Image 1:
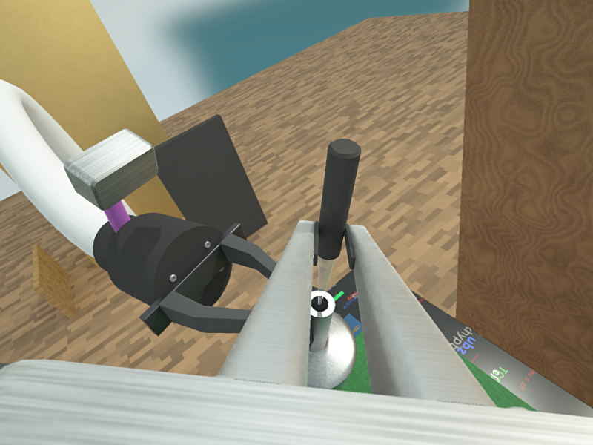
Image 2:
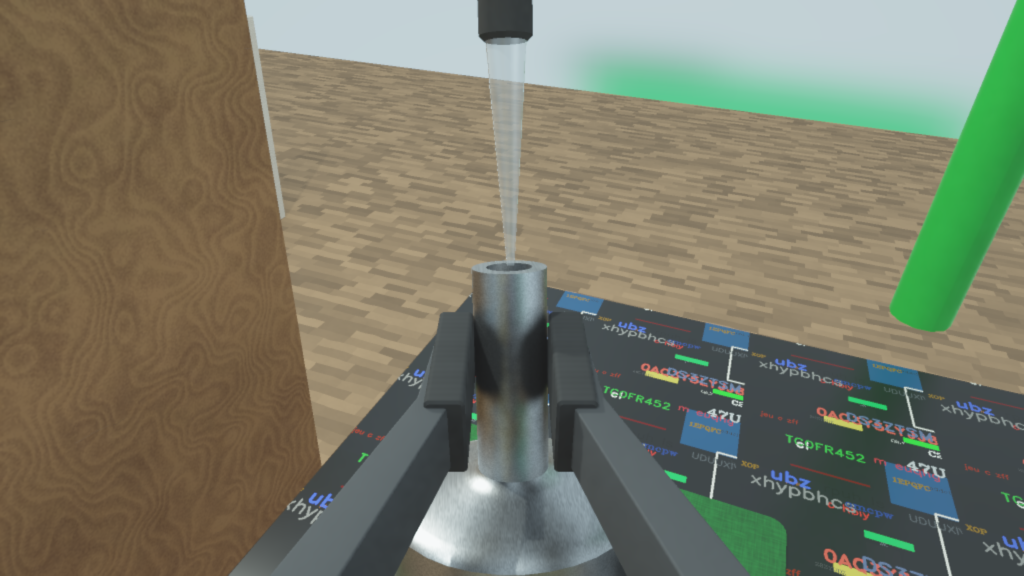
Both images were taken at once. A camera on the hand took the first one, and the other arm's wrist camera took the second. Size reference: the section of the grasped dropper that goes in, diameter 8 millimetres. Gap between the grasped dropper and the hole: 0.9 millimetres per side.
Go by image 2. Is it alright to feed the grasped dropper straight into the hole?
Yes. It's lined up and straight, so guide it straight in.
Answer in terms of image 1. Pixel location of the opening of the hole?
(319, 303)
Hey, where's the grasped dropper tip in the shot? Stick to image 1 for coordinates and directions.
(319, 303)
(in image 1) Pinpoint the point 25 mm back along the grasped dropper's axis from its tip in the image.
(323, 276)
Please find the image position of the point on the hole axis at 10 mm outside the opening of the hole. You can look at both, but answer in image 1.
(321, 293)
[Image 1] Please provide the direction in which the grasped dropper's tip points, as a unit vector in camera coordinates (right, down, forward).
[-0.04, 0.68, 0.73]
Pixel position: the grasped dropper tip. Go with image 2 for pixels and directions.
(510, 264)
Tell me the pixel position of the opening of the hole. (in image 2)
(509, 266)
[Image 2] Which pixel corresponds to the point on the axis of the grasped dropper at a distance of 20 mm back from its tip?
(508, 166)
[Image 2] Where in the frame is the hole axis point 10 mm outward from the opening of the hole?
(508, 218)
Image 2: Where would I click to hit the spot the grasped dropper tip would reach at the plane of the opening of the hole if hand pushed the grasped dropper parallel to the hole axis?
(510, 266)
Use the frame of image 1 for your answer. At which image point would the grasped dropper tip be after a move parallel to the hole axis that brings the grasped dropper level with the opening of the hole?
(319, 304)
